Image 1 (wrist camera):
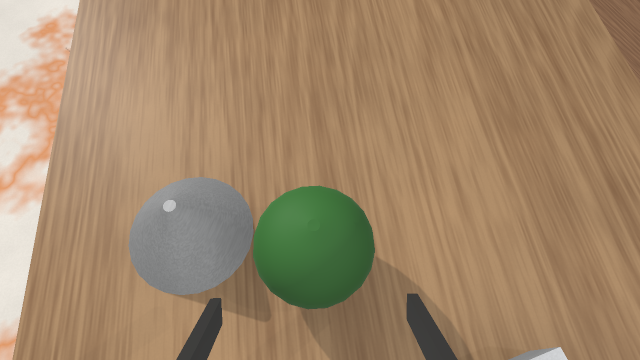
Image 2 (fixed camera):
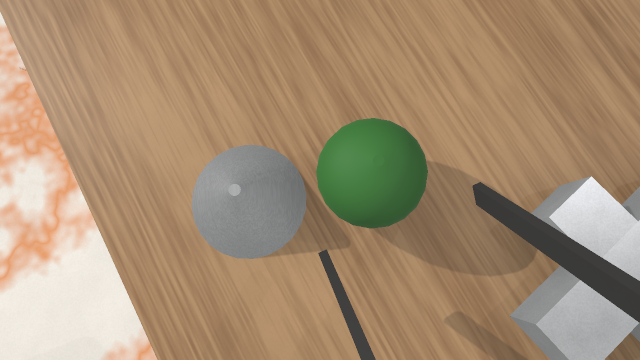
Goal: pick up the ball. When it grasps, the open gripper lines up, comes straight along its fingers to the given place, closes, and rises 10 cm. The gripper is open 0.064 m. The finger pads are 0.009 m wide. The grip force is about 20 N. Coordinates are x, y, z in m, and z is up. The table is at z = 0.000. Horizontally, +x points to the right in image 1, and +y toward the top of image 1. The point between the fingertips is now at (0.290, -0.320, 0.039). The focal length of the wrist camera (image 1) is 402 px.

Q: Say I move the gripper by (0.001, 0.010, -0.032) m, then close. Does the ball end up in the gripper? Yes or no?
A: No

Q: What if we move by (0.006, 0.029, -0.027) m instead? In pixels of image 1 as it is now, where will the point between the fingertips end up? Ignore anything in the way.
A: (329, 249)

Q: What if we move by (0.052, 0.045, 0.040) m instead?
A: (482, 138)

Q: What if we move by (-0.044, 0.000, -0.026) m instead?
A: (206, 317)

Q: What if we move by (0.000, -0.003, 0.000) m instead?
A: (314, 316)

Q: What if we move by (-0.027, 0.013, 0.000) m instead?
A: (240, 270)
